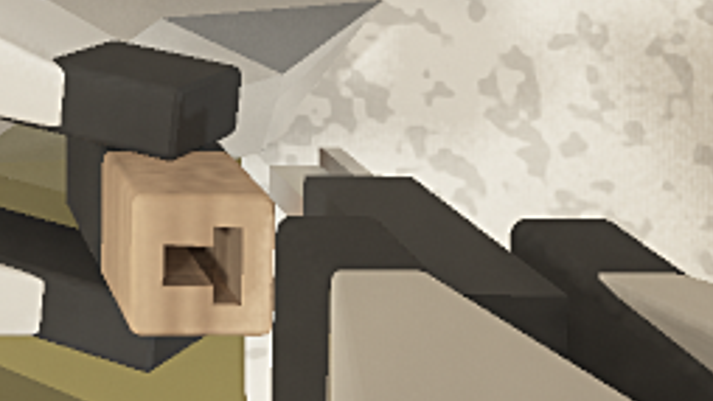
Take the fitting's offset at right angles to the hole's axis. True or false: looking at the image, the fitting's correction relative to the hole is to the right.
False
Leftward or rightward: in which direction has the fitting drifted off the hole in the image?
Rightward
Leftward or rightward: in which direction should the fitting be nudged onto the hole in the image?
Leftward
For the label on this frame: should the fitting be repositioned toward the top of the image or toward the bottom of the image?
Bottom
